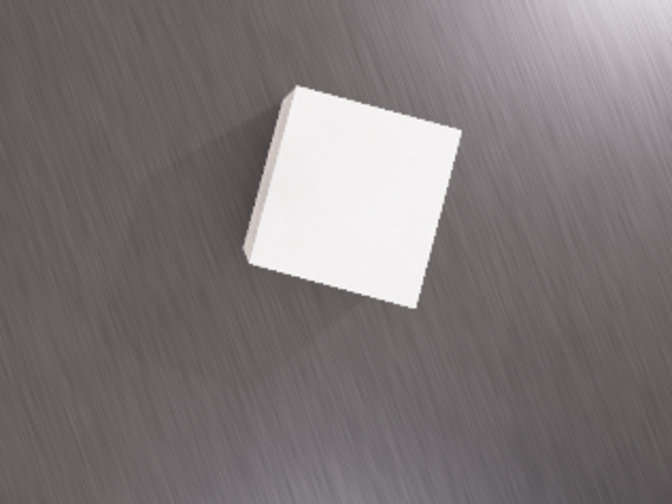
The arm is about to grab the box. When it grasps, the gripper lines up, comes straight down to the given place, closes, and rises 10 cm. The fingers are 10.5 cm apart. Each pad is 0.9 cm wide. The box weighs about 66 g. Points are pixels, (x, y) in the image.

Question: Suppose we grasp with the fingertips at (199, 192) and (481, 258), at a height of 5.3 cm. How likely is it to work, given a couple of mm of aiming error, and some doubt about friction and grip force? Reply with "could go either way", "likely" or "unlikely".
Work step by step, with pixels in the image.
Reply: Way in: clear.
The fingers overlap it by 1.8 cm from their tips.
Width at the pads: 5.9 cm
Once gripped, the pads press on it head-on.
Weight: about 66 g
Center of mass: (342, 194), 1.1 cm horizontally from the middle of where it's gripped
The pads can hold that.
Answer: likely
